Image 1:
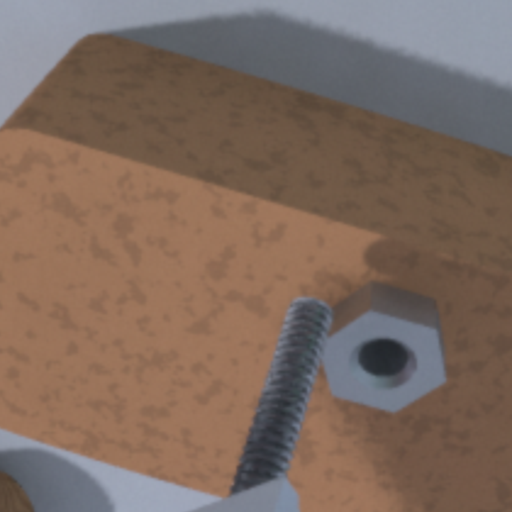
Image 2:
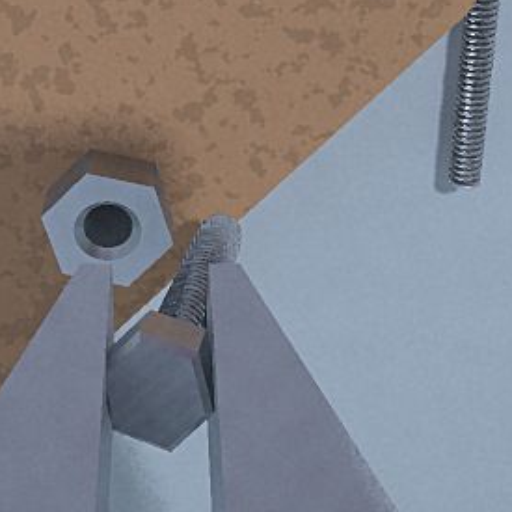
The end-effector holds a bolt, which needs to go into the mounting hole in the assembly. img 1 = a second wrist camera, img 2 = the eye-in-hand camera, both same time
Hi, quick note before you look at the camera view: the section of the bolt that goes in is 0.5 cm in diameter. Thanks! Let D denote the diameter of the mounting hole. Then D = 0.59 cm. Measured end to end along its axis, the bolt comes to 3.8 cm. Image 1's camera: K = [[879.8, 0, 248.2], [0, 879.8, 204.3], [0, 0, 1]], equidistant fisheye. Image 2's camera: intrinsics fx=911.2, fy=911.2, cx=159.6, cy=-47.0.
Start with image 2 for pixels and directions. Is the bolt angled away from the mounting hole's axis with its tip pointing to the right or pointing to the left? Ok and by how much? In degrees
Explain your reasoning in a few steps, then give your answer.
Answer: Tip at (221, 233)
30 mm back along its center line: (172, 349)
If it were straight, that would be at (245, 447)
The difference has a component of 72.4 px to the left
At about 12.35 px/mm, that's 72.4 / 12.35 = 5.9 mm
Its rear end leans asin(5.9 / 30) = 11° that way, so its tip points to the right
So: Right, 11 degrees
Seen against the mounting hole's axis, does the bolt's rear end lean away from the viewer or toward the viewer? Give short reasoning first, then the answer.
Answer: Tip at (221, 233)
30 mm back along its center line: (172, 349)
If it were straight, that would be at (245, 447)
The difference has a component of 82.6 px toward the viewer
At about 10.12 px/mm, that's 82.6 / 10.12 = 8.2 mm
Its rear end leans asin(8.2 / 30) = 16° that way, so its tip points away from the viewer
So: Toward
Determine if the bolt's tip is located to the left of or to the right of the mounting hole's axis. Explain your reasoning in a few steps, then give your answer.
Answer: Tip at (221, 233), mounting hole at (107, 231)
Gap along the axis ≈ 4.1 mm
Pushed straight in, it lands at (219, 213)
Its miss has a component of 111.6 px to the right
Scale that way ≈ 8.51 px/mm
Offset = 111.6 / 8.51 = 13.1 mm
So: Right
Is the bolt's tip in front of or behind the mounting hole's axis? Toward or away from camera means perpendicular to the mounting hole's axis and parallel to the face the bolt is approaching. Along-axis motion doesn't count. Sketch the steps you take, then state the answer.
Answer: Image 2: tip at (221, 233), mounting hole at (107, 231)
Image 1: tip at (311, 309), mounting hole at (382, 364)
Let g be the gap along the axis, d the offset away from image 2's camera, and s the offset to the right in image 2
s ≈ 13.1 mm
In image 2 it looks -0.8 mm out along the axis: 0.55 g + 0.83 d - 0.09 s = -0.8
In image 1 it looks -5.5 mm out along the axis: 0.65 g - 0.33 d - 0.68 s = -5.5
Solving: g = 4.1 mm, d = -2.3 mm
So: In front
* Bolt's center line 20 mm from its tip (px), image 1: (260, 477)
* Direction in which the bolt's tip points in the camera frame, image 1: [0.28, -0.73, 0.63]
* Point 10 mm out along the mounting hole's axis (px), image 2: (102, 284)
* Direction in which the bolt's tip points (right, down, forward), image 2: [0.20, -0.01, 0.98]
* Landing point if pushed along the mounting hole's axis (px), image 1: (315, 286)
